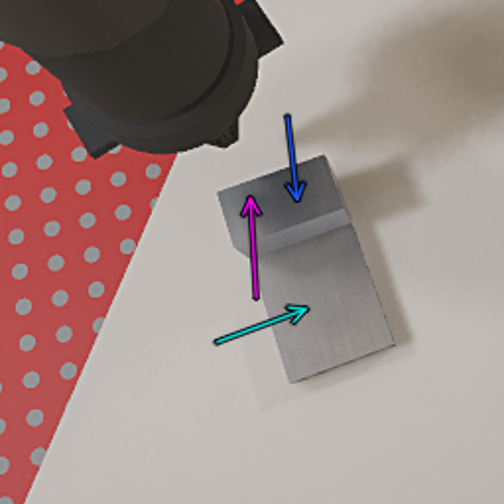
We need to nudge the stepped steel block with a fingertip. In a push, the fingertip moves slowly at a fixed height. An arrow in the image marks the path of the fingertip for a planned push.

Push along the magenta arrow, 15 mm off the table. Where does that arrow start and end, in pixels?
From [256, 298] to [250, 198]

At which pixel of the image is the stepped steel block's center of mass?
[302, 246]

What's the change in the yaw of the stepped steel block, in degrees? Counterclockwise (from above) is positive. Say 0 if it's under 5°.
-42
